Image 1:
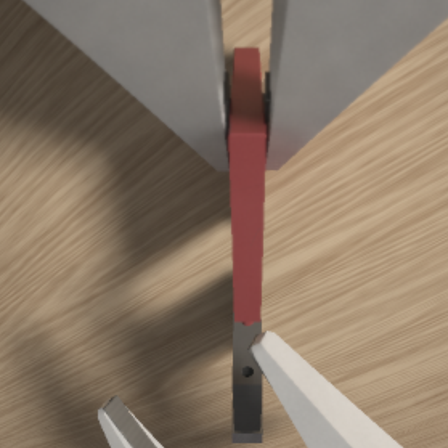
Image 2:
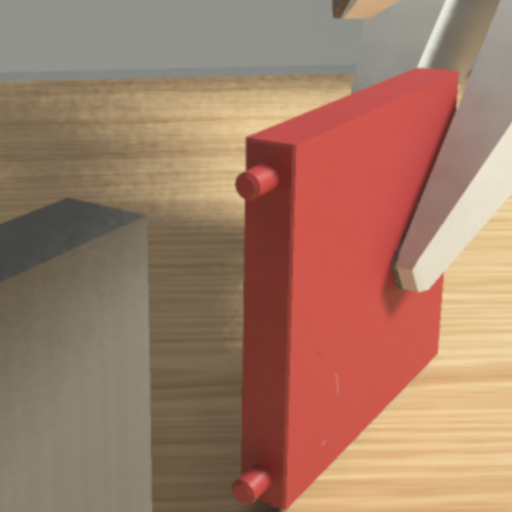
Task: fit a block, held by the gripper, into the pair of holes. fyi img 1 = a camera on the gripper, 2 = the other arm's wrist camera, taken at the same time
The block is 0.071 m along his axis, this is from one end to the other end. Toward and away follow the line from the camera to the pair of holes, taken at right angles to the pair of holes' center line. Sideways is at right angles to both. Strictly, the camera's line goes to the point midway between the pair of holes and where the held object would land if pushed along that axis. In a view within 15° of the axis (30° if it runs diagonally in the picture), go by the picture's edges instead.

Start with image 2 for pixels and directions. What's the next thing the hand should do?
It's lined up and straight, so slide it straight in.
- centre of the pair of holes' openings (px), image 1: (247, 321)
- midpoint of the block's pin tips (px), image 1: (247, 269)
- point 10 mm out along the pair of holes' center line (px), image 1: (247, 305)
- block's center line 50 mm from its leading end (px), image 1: (247, 147)
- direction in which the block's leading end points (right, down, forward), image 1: [0.01, 0.74, 0.68]
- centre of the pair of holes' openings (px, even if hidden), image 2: (112, 441)
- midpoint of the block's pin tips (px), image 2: (243, 348)
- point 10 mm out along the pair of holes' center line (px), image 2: (161, 406)
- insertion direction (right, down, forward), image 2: [-0.61, 0.24, -0.76]
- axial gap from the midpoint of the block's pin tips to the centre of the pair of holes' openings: 30.0 mm
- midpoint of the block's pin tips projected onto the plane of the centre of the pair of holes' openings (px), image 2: (113, 442)
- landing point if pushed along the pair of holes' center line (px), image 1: (247, 321)
